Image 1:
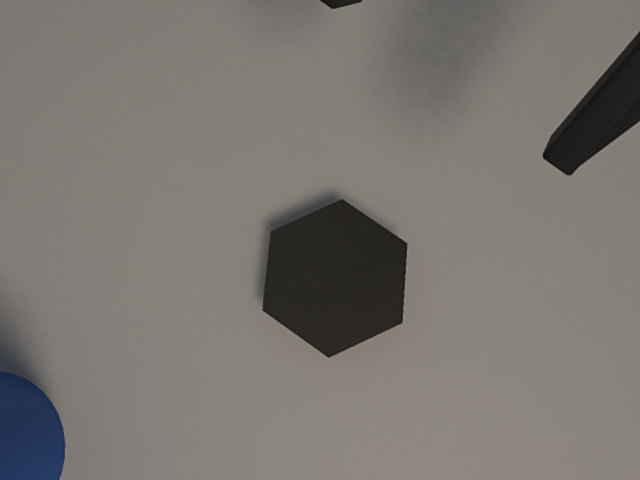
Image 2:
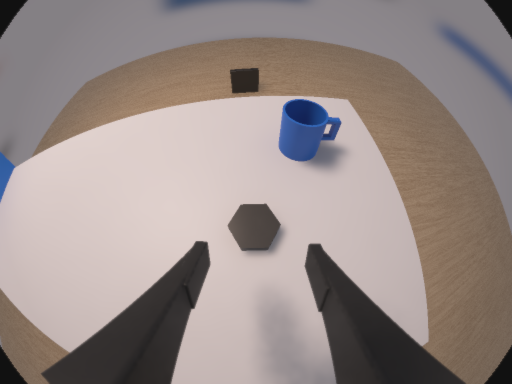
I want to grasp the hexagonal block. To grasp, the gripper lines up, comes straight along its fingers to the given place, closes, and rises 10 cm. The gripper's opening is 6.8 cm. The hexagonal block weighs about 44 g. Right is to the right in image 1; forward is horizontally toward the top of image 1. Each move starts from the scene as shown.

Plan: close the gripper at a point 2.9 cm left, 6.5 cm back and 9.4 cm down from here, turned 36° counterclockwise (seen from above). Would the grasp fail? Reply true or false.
false

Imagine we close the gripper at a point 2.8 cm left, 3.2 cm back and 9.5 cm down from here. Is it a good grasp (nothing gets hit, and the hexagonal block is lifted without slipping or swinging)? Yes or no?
No

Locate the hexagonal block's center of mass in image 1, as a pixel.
(335, 278)

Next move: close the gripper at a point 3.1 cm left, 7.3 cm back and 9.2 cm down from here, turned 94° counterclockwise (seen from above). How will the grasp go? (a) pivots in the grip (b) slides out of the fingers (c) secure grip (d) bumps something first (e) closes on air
d

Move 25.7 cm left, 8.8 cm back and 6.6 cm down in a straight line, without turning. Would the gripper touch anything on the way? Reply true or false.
true

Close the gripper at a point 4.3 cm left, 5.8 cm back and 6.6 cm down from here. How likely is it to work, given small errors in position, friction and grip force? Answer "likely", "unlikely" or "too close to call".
unlikely
